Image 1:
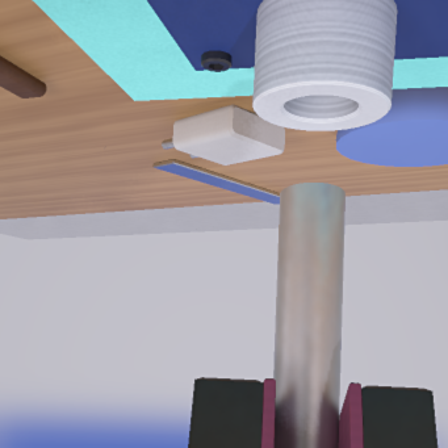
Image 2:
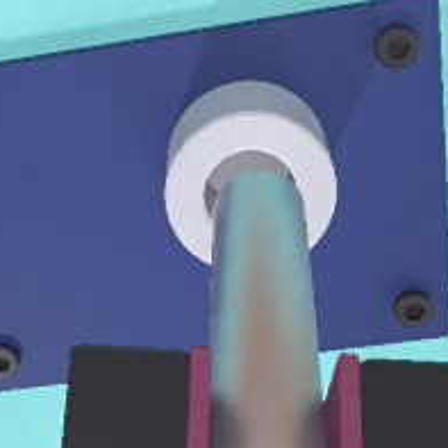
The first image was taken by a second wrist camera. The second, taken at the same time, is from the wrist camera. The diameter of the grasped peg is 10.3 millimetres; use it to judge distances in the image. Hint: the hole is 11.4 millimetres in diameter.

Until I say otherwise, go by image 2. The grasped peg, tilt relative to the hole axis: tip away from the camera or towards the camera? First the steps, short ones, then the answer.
If it were straight, the grasped peg would be seen about 21° from end-on
It's seen about 30° from end-on
Its back end leans 30 - 21 = 9° away from the camera, so its tip points towards the camera
=> Towards
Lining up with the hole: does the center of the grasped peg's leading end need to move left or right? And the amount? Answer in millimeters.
Left, 0.8 mm
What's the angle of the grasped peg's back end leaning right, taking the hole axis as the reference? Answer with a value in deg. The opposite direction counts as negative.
-2
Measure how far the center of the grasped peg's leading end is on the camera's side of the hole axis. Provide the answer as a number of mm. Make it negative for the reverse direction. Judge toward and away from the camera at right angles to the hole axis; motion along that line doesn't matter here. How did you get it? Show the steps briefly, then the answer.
Image 2: tip at (258, 212), hole at (250, 196)
Image 1: tip at (312, 195), hole at (320, 110)
Let g be the gap along the axis, d the offset away from image 2's camera, and s the offset to the right in image 2
s ≈ 0.8 mm
In image 2 it looks 1.9 mm out along the axis: 0.35 g + 0.94 d - 0.01 s = 1.9
In image 1 it looks 12.4 mm out along the axis: 0.95 g - 0.32 d + 0.03 s = 12.4
Solving: g = 12.2 mm, d = -2.5 mm
=> 2.5
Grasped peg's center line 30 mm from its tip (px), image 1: (306, 383)
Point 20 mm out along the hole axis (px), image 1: (313, 242)
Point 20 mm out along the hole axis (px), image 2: (256, 261)
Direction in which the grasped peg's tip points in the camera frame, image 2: [0.08, -0.61, 0.79]
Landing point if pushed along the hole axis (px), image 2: (254, 175)
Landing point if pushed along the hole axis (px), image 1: (316, 115)
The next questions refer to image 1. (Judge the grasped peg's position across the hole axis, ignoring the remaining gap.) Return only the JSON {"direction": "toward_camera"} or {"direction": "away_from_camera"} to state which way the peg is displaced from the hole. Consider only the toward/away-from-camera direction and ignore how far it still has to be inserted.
{"direction": "away_from_camera"}
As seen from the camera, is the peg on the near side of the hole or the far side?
far
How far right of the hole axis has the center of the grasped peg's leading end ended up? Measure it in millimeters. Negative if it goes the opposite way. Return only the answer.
-0.6
